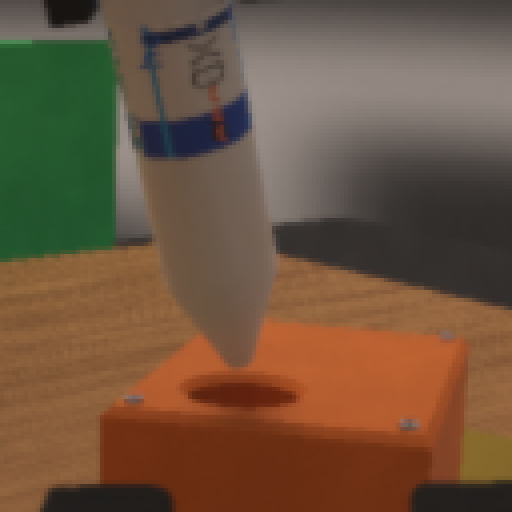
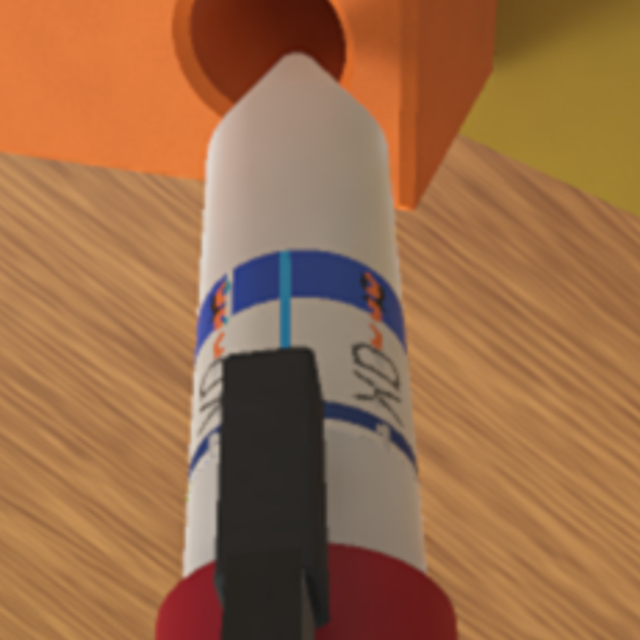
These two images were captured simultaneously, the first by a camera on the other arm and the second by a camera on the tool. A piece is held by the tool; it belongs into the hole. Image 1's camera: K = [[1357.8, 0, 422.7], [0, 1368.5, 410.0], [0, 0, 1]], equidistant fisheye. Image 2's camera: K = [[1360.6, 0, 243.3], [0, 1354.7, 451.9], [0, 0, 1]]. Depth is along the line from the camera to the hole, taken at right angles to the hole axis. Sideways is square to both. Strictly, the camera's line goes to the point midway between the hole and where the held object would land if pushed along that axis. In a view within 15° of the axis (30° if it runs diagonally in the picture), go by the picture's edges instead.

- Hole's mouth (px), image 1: (243, 389)
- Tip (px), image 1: (239, 360)
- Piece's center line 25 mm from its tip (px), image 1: (217, 256)
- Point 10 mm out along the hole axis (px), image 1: (244, 344)
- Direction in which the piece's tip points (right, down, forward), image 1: [0.11, 0.81, 0.58]
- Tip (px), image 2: (296, 72)
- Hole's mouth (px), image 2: (261, 47)
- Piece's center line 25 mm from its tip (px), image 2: (298, 182)
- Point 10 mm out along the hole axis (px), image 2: (236, 77)
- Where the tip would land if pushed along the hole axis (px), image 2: (316, 46)
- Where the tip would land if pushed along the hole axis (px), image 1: (238, 400)

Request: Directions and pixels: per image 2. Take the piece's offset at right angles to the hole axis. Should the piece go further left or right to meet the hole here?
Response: left

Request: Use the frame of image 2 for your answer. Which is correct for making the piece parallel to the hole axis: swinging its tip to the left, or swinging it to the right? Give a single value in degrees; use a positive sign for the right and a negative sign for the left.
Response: 20

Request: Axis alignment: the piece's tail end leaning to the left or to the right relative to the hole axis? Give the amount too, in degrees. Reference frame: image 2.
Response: Right, 20°

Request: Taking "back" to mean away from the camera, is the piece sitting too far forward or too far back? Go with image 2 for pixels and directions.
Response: too far forward

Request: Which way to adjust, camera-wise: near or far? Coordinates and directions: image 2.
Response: Far.
